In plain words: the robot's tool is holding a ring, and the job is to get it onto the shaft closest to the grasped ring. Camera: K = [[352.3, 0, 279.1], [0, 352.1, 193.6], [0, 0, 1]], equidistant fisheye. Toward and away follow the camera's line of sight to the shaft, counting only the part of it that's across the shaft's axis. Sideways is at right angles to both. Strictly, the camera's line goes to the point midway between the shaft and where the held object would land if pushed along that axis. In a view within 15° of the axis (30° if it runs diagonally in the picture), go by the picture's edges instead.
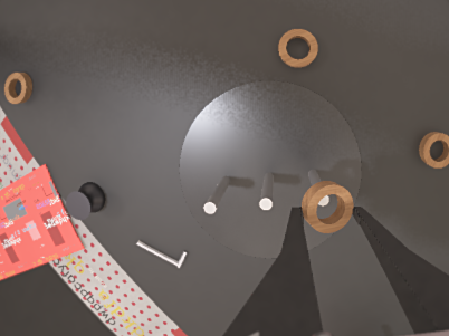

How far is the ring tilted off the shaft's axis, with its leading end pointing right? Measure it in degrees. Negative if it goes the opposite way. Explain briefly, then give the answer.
Leading end at [323, 204]
10 mm back along its center line: [331, 209]
If it were straight, that would be at [326, 210]
The difference has a component of 5.1 px right
At about 1.9 px/mm, that's 5.1 / 1.9 = 2.7 mm
Its tail end leans asin(2.7 / 10) = 16° that way, so its leading end points left
Answer: -16
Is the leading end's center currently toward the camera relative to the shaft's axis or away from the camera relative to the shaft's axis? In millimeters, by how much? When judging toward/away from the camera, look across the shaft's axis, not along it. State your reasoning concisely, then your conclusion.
Leading end at [323, 204], shaft at [323, 199]
Gap along the axis ≈ 4.8 mm
Pushed straight on, it lands at [322, 201]
Its miss has a component of 1.6 px away from the camera
Scale that way ≈ 1.68 px/mm
Offset = 1.6 / 1.68 = 1.0 mm
Answer: away, 1.0 mm
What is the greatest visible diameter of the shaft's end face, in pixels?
12 px
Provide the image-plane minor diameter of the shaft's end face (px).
12 px
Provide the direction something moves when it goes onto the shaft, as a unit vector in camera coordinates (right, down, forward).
[0.00, -0.28, 0.96]
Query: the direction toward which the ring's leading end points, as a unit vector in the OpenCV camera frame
[-0.29, -0.27, 0.92]
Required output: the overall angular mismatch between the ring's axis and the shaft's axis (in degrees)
17°
